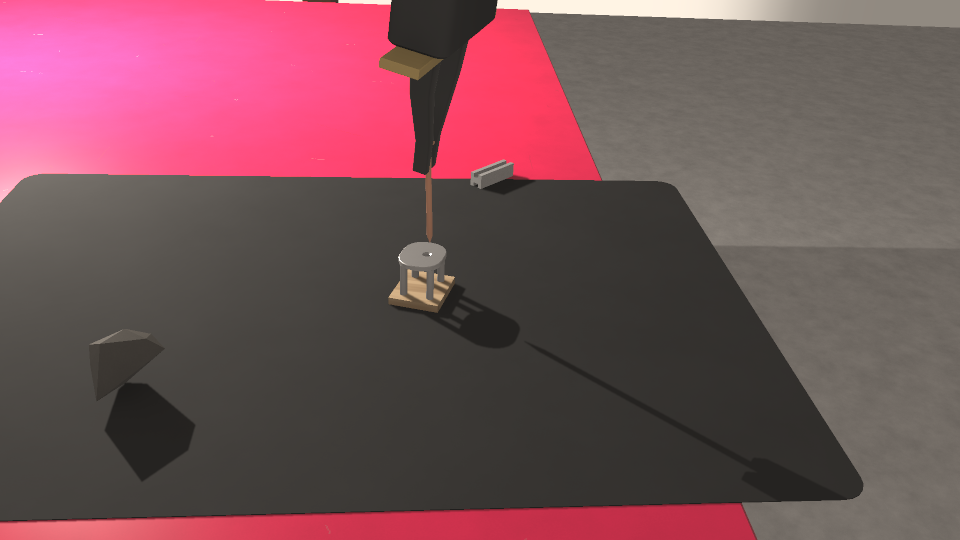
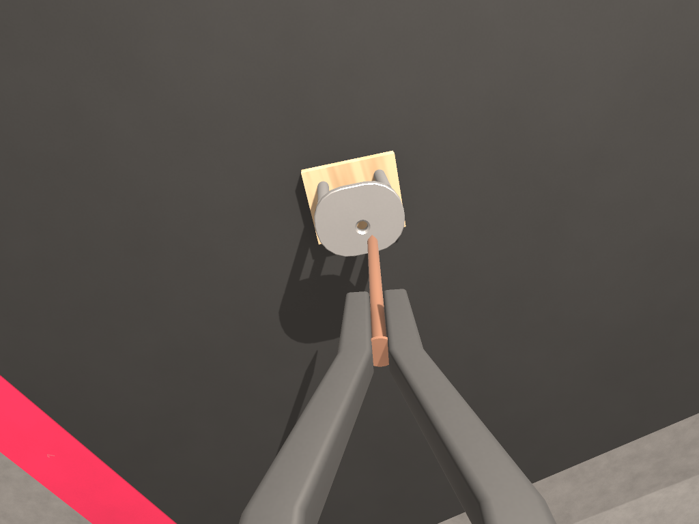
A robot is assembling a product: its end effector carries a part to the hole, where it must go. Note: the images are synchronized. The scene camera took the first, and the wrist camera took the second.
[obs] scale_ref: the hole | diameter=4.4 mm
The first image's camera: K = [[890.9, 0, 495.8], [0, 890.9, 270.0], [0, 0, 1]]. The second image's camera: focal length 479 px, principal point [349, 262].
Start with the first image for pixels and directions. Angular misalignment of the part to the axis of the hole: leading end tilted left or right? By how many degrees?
right, 2°
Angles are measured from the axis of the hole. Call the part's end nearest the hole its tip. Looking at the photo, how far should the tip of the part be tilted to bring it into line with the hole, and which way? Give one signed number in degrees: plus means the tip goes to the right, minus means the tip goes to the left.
-2°
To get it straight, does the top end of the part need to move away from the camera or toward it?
Away
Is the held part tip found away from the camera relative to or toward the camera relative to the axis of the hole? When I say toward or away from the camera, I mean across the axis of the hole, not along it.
away
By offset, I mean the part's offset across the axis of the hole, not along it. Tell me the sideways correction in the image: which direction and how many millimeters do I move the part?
Left, 1.9 mm
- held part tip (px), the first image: [429, 242]
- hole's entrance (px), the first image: [426, 254]
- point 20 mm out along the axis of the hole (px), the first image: [427, 227]
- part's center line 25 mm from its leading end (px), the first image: [429, 209]
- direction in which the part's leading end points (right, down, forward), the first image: [-0.02, 0.83, 0.55]
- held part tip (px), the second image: [372, 235]
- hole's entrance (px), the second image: [362, 227]
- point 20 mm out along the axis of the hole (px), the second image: [367, 247]
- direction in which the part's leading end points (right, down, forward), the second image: [0.01, -0.44, 0.90]
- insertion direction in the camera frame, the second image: [-0.06, -0.44, 0.90]
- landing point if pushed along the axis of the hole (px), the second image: [370, 228]
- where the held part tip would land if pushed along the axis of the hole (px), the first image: [429, 252]
